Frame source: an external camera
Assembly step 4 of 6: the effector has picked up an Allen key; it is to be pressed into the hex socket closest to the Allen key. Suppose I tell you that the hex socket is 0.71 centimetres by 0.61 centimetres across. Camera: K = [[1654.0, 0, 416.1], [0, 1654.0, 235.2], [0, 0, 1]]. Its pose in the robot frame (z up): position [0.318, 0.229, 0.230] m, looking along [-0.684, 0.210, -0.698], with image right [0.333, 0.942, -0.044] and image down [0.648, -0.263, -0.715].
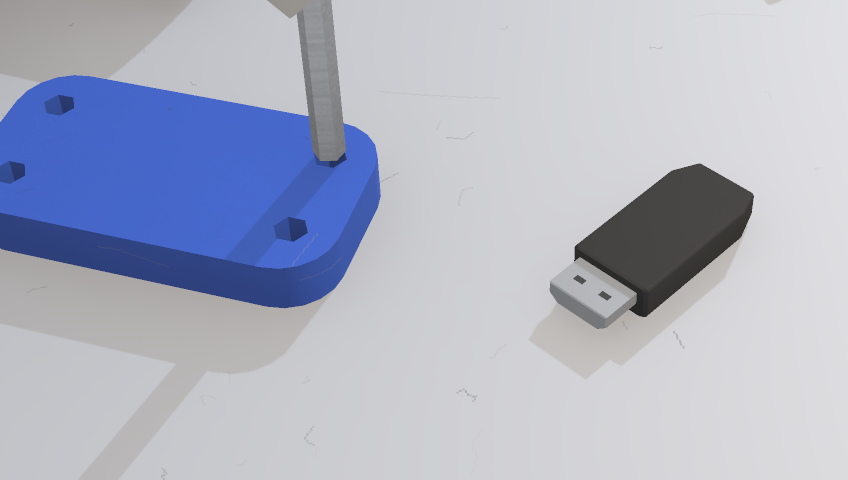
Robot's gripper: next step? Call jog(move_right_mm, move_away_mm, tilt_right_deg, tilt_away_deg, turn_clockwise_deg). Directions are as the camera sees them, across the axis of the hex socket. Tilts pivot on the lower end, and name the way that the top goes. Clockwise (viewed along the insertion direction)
jog(0.1, 0.1, 0, 0, 17)
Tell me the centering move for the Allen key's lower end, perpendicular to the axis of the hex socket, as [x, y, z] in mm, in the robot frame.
[-0.1, 0.1, 0.0]
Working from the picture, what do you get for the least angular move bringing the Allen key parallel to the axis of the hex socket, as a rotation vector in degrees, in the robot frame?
[0, 0, 0]
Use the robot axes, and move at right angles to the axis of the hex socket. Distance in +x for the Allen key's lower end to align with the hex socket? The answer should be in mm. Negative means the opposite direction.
-0.1
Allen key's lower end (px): (329, 152)
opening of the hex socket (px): (330, 156)
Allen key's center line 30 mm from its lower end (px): (316, 32)
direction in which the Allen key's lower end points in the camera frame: [0.04, 0.71, 0.70]
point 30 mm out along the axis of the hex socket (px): (317, 36)
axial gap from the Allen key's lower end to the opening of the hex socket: 1.1 mm
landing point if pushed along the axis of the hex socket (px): (330, 156)
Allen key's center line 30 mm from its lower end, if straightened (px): (316, 32)
